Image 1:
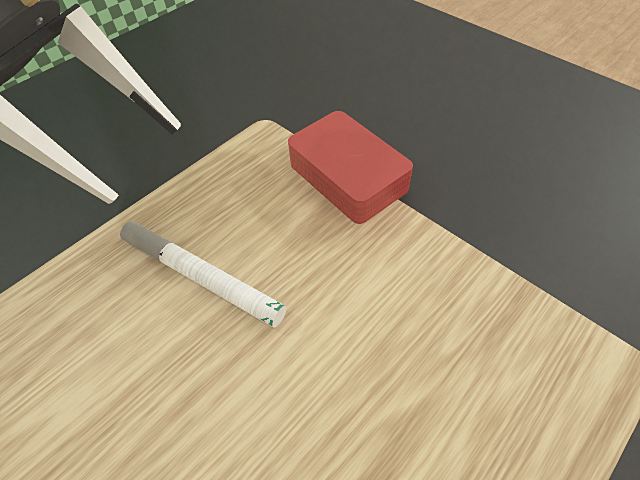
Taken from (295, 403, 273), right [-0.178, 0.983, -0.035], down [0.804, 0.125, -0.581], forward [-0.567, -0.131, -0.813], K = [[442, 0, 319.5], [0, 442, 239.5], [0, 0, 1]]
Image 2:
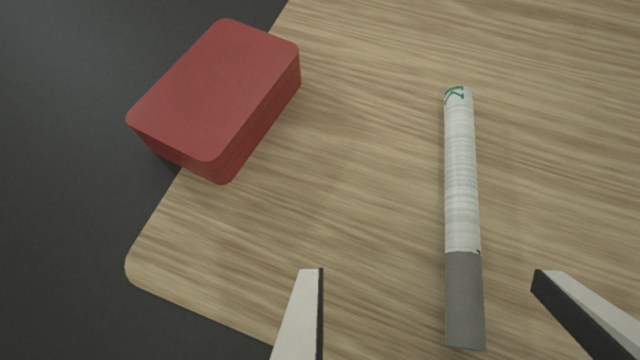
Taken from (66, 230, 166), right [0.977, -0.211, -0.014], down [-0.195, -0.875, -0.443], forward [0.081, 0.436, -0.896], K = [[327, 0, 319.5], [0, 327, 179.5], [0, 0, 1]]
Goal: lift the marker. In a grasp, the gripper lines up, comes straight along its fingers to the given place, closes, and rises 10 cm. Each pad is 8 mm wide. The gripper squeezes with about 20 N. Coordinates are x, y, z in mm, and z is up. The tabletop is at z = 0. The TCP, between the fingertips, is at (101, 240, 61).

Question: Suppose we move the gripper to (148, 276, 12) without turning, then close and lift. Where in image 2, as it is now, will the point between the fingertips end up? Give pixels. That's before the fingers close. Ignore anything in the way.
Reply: (464, 203)

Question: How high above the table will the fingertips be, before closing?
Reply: 12 mm

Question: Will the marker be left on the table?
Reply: No.
